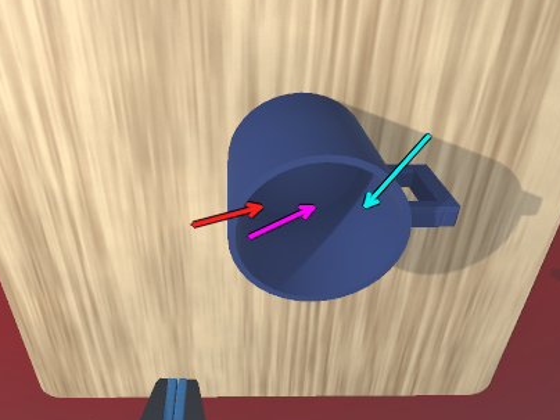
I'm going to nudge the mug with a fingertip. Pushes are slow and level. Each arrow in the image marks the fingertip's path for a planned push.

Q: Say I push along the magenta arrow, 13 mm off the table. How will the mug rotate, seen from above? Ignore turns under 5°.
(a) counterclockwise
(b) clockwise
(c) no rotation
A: a

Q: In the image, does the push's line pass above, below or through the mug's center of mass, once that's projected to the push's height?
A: Below it

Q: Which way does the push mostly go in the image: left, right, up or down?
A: right
